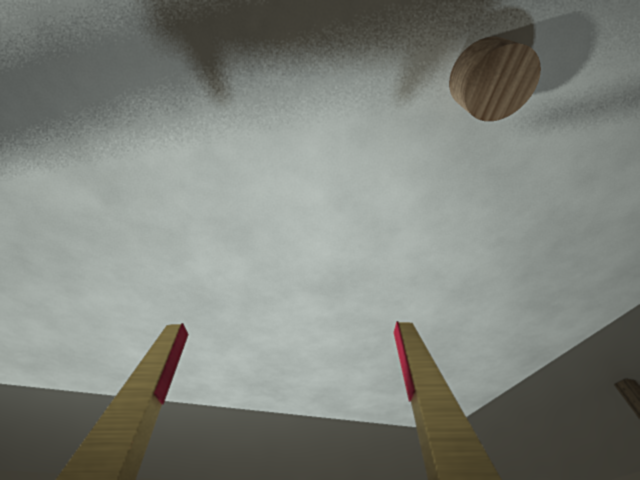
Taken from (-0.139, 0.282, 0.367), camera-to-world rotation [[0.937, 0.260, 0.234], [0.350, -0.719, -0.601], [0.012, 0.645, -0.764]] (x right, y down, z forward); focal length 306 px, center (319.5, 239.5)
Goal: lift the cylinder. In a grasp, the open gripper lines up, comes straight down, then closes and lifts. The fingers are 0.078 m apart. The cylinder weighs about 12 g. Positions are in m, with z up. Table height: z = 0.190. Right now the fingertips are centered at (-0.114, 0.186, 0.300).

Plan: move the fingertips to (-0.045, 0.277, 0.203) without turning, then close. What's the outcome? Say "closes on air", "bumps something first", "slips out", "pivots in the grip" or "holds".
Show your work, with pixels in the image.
Open fingertips: (412, 81) and (571, 81)
Their height above the table: 0.013 m
Way in: clear.
The fingers overlap it by 0.009 m from their tips.
Width at the pads: 0.032 m
Once gripped, the pads press on it head-on.
Weight: about 12 g
Center of mass: (491, 79), 0.000 m horizontally from the middle of where it's gripped
The pads can hold that.
Answer: holds
